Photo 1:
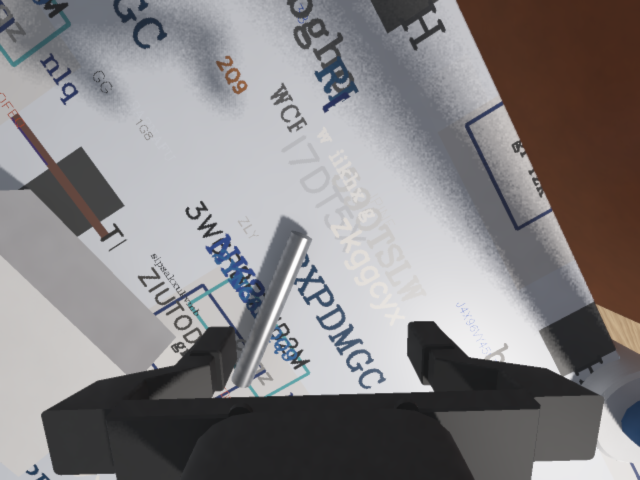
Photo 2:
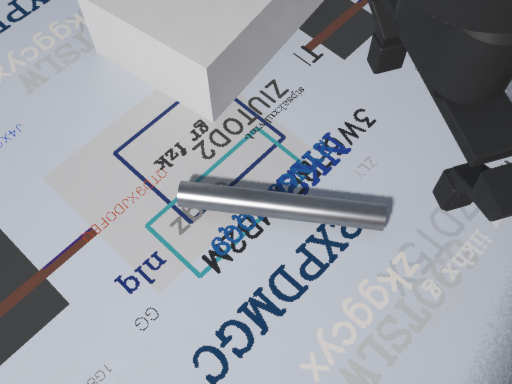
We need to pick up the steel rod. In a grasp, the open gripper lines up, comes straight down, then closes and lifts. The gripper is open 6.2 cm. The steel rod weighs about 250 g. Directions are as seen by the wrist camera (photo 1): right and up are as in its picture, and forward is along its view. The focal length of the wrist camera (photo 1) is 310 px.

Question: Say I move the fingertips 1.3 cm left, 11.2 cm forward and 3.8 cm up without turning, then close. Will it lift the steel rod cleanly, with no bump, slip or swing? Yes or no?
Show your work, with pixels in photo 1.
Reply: Open fingertips: (260, 239) and (346, 236)
Their height above the table: 2.1 cm
Way in: clear.
Between the pads: nothing. They close 0.4 cm short of it.
Answer: No

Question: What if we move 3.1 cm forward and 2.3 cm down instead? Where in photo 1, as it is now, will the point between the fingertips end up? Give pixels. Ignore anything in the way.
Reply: (321, 368)

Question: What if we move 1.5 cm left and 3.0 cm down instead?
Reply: (281, 423)

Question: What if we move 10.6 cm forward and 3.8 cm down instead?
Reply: (320, 346)

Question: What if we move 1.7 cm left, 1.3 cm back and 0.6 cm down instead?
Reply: (269, 373)

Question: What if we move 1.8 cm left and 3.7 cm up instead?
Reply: (270, 239)

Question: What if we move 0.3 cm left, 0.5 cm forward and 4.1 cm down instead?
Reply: (313, 446)

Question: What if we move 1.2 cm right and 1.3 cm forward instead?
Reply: (351, 331)
